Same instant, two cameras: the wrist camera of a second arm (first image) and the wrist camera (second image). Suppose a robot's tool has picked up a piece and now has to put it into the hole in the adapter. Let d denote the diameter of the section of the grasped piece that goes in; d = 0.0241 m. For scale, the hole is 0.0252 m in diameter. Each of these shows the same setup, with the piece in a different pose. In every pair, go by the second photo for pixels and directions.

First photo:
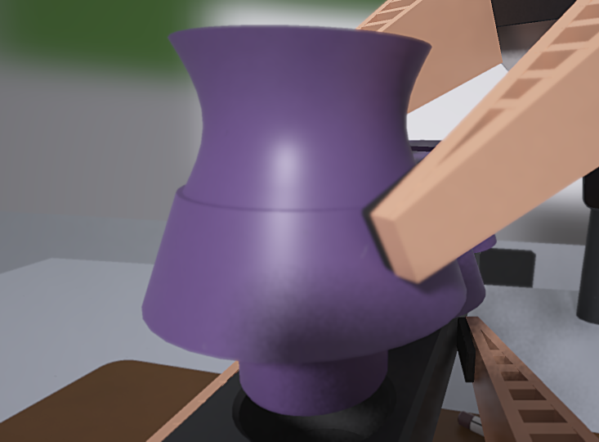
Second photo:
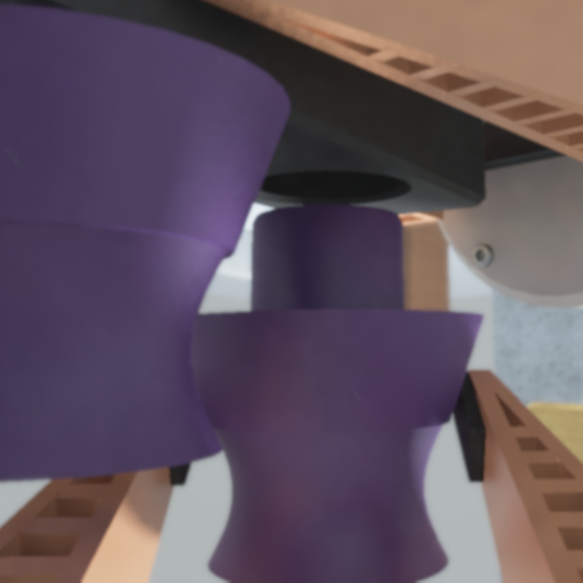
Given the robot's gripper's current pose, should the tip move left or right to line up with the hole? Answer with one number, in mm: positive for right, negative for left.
0
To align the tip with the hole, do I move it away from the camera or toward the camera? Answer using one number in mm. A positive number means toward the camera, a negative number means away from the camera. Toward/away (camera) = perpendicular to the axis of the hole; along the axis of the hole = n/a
0
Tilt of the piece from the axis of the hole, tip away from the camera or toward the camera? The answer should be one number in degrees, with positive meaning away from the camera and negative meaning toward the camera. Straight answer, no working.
0
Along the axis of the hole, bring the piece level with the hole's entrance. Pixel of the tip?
(327, 189)

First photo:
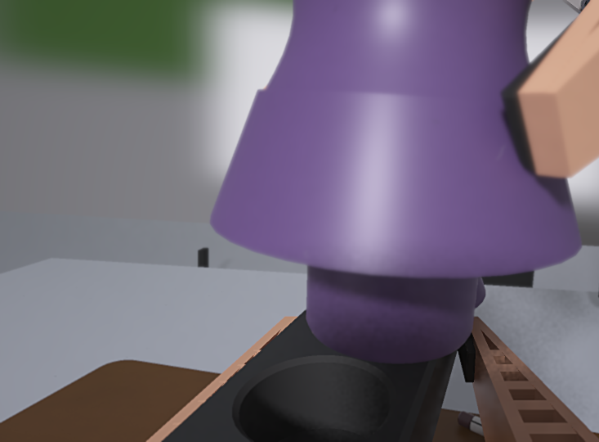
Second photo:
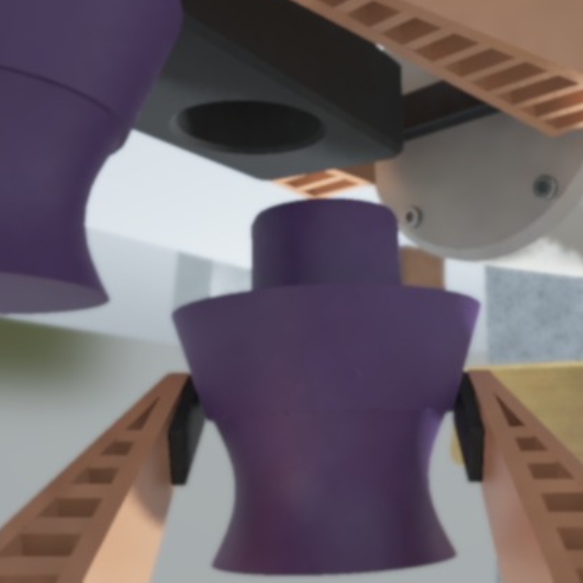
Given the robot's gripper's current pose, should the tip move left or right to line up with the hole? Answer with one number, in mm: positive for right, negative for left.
-13
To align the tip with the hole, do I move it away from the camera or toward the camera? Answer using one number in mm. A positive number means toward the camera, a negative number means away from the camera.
-5
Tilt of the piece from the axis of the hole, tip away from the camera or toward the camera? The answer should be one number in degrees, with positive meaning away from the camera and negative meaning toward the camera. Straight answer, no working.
3
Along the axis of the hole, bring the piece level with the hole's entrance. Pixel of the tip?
(324, 121)

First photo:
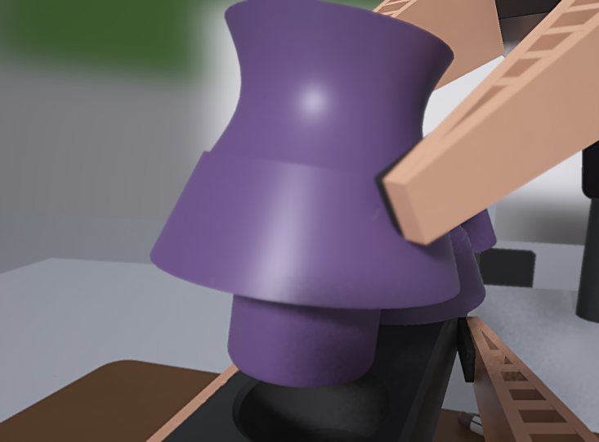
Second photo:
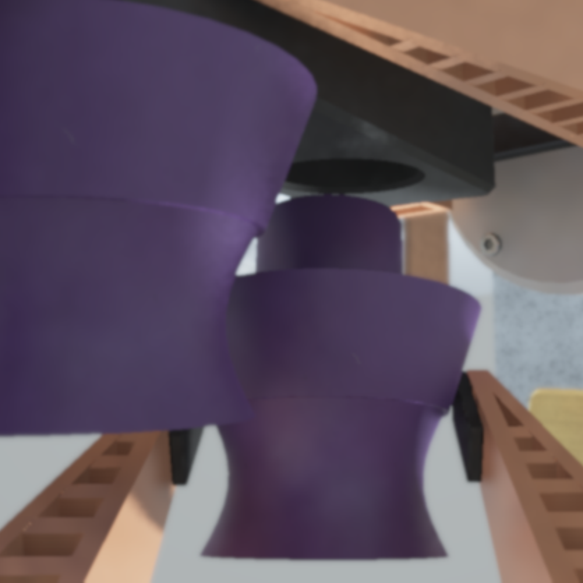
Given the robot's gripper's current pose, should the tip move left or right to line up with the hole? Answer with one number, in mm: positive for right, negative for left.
2
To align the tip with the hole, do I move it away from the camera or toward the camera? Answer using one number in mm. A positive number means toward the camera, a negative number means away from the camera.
1
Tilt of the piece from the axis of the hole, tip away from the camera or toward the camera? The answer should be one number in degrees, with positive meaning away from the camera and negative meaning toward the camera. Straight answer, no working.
11
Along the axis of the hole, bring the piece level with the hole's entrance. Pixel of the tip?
(329, 179)

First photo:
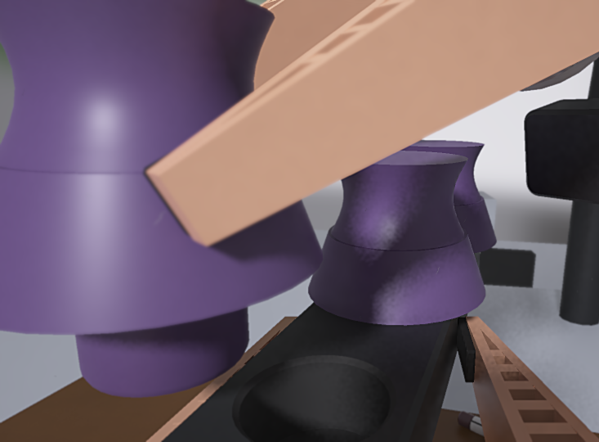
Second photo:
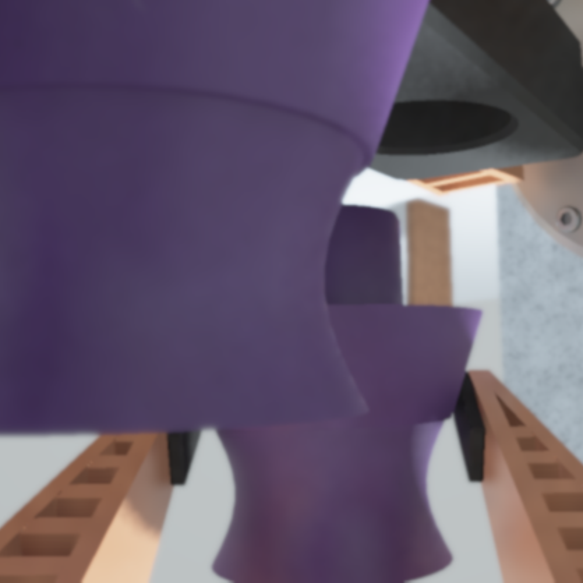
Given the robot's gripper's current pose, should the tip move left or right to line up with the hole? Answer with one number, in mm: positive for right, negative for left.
15
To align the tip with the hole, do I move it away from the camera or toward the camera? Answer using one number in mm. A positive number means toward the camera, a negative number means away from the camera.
17
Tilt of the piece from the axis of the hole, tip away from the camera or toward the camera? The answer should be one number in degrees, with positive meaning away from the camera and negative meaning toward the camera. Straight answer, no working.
1
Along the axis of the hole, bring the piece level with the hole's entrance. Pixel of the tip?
(324, 163)

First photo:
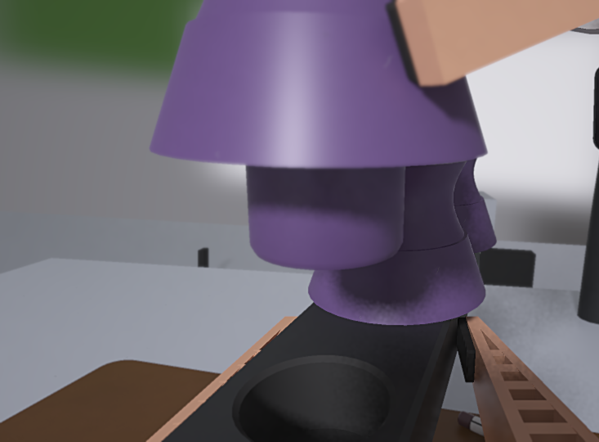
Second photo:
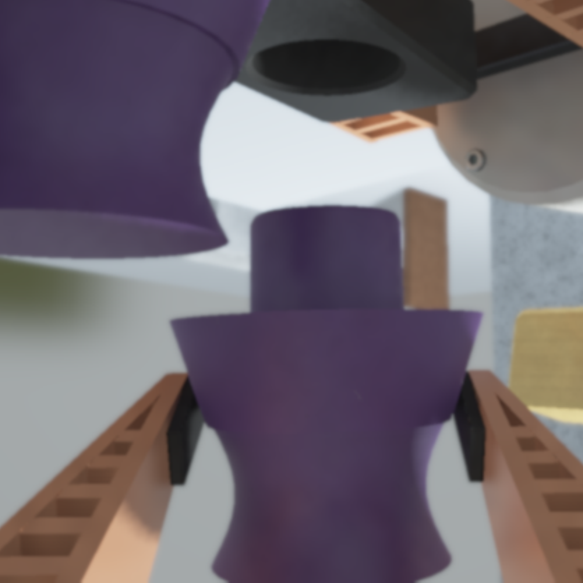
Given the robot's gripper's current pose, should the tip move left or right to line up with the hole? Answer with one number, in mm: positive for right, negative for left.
0
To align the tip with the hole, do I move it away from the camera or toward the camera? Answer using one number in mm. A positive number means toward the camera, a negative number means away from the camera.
-3
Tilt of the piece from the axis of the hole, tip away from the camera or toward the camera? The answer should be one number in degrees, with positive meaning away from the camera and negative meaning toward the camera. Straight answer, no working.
0
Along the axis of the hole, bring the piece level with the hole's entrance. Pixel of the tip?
(325, 63)
